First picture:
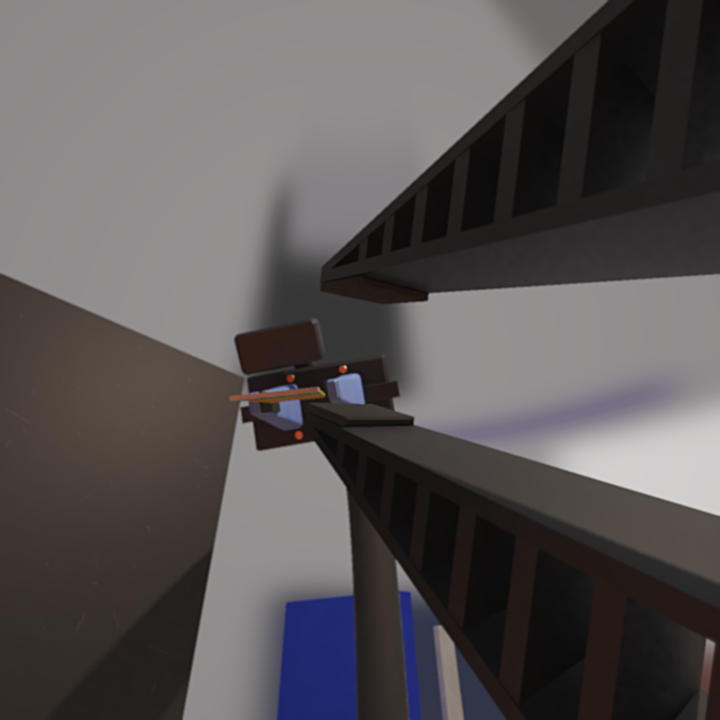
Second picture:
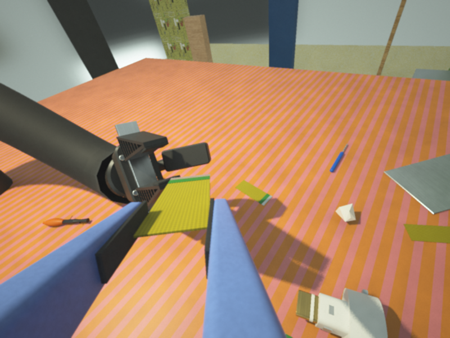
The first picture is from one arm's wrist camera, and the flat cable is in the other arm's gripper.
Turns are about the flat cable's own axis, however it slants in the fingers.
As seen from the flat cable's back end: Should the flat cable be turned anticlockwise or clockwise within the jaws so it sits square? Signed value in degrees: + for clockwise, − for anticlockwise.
3
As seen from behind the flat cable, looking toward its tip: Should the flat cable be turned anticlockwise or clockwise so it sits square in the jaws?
Clockwise
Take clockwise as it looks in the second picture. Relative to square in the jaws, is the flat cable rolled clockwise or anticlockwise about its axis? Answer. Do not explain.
Anticlockwise
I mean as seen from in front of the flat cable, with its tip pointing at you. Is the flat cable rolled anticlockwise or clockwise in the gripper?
Clockwise
